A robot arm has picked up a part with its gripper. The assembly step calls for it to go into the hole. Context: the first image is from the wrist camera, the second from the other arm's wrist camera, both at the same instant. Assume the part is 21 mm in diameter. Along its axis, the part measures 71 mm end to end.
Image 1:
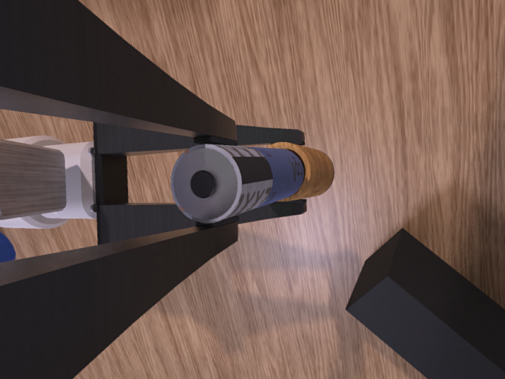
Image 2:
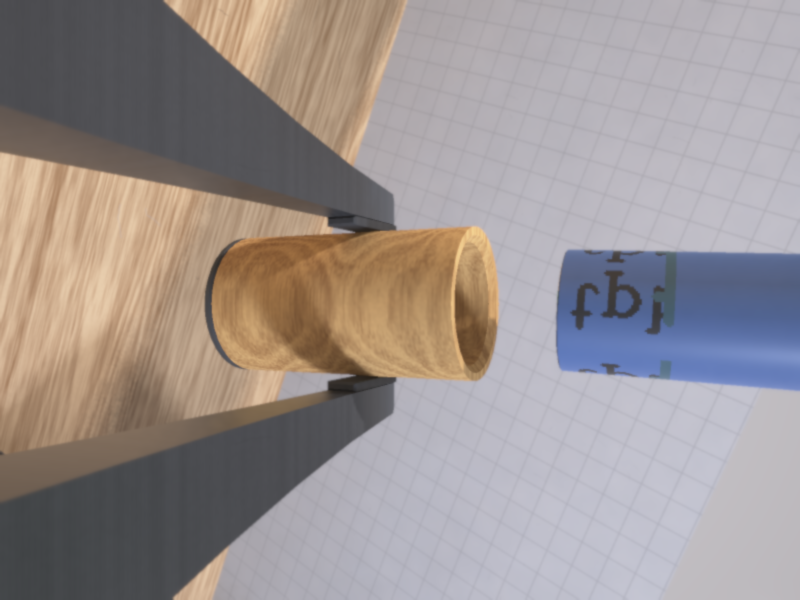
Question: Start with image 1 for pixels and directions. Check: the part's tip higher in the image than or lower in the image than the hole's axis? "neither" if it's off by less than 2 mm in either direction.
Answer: neither

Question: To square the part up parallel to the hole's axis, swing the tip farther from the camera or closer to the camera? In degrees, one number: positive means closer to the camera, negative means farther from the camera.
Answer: 3

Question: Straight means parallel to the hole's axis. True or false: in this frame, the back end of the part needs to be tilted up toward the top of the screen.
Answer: True

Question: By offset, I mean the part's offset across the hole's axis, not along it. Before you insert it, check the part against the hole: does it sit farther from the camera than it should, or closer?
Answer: Closer
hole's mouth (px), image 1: (281, 171)
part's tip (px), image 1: (279, 173)
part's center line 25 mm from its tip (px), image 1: (260, 176)
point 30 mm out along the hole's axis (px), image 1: (256, 170)
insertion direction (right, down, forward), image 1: [0.40, -0.03, 0.91]
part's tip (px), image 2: (563, 310)
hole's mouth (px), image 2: (477, 303)
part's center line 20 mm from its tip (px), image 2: (690, 316)
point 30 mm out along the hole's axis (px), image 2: (660, 303)
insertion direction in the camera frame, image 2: [-0.91, 0.00, 0.42]
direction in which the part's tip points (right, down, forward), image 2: [-0.93, -0.05, 0.37]
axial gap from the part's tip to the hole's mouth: 14.3 mm
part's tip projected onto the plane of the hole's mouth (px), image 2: (484, 309)
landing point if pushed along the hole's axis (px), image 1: (290, 173)

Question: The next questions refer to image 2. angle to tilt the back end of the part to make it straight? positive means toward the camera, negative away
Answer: +3°

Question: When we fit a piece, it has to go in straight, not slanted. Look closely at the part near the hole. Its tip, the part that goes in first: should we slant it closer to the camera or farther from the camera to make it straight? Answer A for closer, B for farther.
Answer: B
